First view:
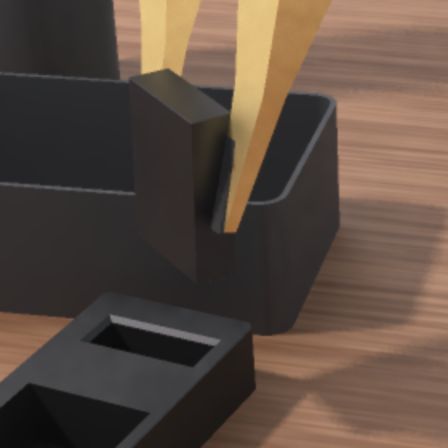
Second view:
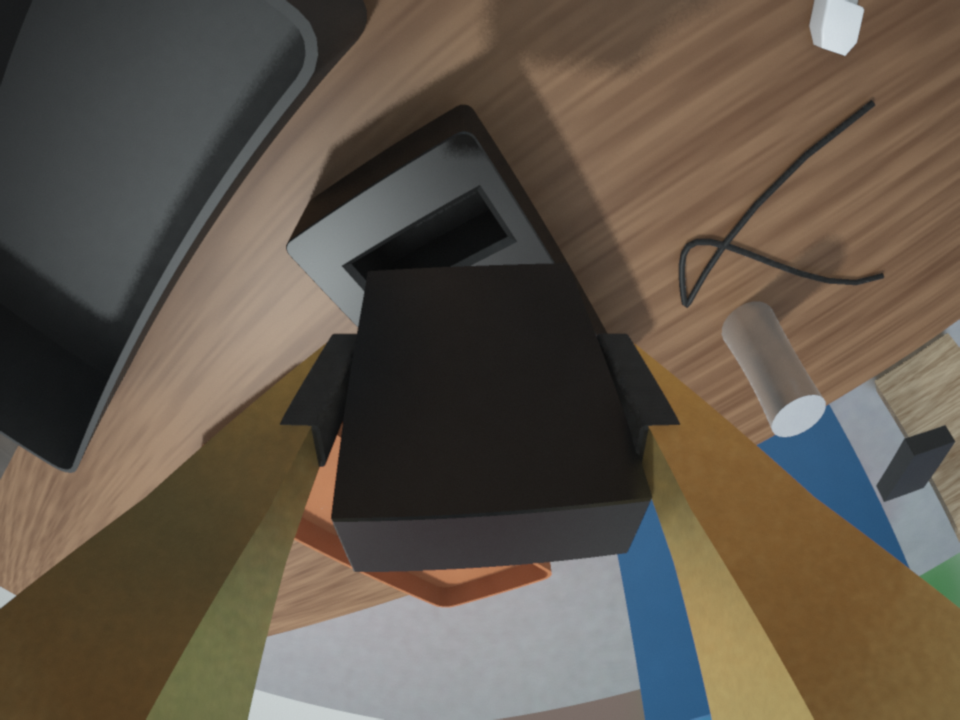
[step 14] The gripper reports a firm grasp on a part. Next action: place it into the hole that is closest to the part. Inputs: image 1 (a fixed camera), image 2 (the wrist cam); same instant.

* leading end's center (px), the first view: (185, 253)
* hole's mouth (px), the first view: (150, 340)
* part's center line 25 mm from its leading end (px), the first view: (183, 193)
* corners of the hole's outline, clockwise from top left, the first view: (86, 339), (111, 317), (214, 341), (191, 364)
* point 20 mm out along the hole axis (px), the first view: (145, 295)
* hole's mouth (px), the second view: (427, 253)
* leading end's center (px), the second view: (469, 295)
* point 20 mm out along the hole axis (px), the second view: (423, 291)
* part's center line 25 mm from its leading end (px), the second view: (476, 368)
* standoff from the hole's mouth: 39.2 mm
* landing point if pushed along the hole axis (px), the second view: (467, 217)
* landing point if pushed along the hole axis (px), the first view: (193, 344)
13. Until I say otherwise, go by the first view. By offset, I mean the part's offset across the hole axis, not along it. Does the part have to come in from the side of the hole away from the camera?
No
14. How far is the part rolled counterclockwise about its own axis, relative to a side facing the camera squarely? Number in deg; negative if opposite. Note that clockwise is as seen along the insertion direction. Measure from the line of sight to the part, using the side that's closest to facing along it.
+29
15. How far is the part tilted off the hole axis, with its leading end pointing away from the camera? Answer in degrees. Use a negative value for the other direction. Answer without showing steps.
+1
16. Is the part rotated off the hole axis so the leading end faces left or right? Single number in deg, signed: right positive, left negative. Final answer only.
-2
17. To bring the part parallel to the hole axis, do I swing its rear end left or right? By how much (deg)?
2° left
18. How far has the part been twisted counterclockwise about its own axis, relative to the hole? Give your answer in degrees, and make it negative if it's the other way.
-31
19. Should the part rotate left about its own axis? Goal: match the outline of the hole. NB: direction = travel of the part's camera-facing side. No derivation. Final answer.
no
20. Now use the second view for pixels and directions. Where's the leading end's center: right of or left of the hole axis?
right
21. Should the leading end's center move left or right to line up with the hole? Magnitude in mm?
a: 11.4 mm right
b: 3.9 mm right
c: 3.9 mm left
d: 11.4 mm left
d
